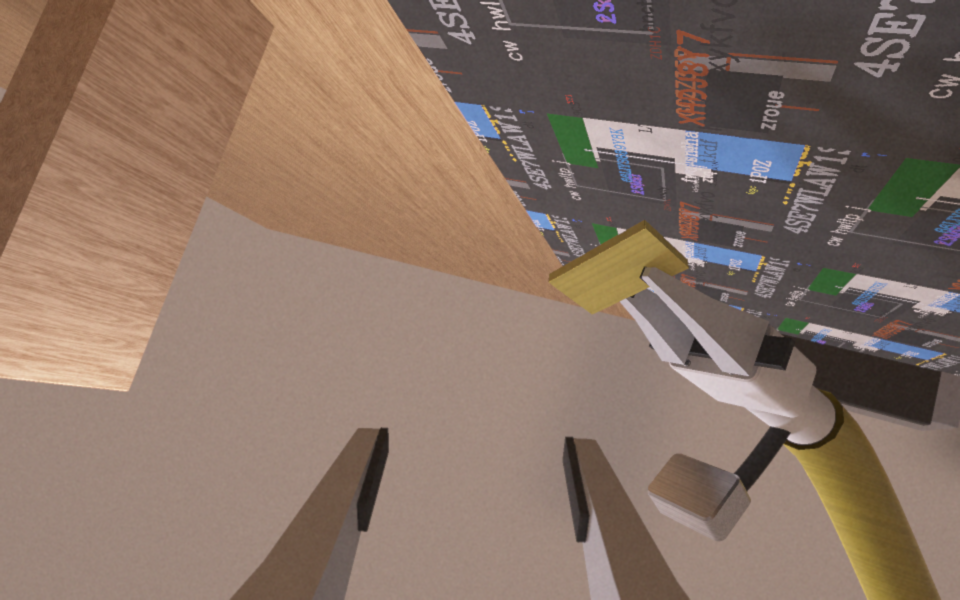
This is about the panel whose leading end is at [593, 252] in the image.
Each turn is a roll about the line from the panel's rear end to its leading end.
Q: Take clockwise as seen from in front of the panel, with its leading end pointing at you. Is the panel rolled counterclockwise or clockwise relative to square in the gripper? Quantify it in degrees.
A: counterclockwise, 30.0°
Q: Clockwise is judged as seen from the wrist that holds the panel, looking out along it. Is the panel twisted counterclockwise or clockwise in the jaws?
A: clockwise
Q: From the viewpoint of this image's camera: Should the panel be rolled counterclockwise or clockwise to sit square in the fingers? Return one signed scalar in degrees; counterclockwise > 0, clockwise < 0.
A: -30.0
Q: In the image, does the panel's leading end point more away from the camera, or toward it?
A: toward
